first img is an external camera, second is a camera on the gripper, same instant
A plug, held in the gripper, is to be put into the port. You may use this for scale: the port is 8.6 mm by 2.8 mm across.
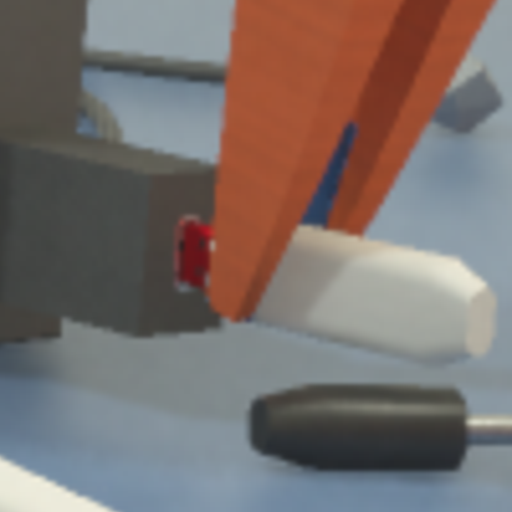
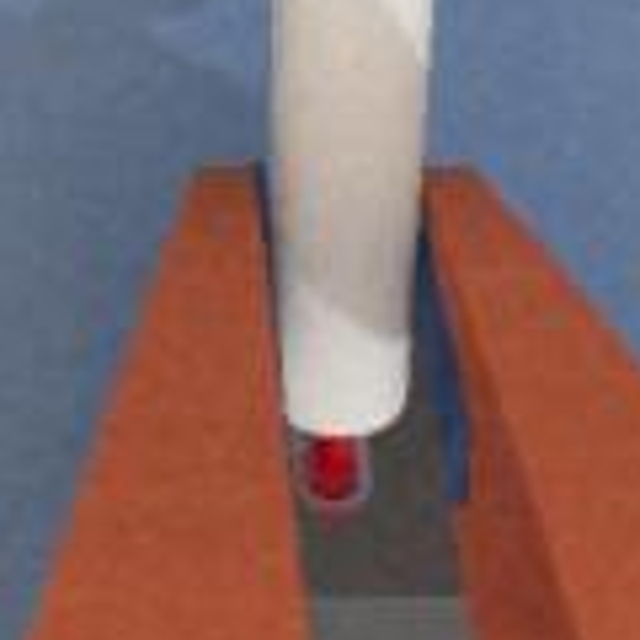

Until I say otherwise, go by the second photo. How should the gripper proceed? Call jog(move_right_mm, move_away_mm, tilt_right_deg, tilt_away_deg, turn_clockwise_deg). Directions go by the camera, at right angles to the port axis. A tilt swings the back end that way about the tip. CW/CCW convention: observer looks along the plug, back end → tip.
jog(0.1, 0.0, 0, 0, 0)
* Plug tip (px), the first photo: [188, 252]
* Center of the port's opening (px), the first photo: [186, 252]
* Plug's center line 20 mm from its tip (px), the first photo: [305, 280]
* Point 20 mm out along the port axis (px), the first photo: [304, 281]
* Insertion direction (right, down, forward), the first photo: [-0.55, -0.15, 0.82]
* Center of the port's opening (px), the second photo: [329, 440]
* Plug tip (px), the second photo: [328, 438]
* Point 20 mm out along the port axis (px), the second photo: [340, 166]
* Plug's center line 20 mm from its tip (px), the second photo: [341, 165]
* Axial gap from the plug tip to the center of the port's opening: 0.2 mm
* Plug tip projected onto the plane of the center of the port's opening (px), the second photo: [328, 440]
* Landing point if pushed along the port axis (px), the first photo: [187, 252]
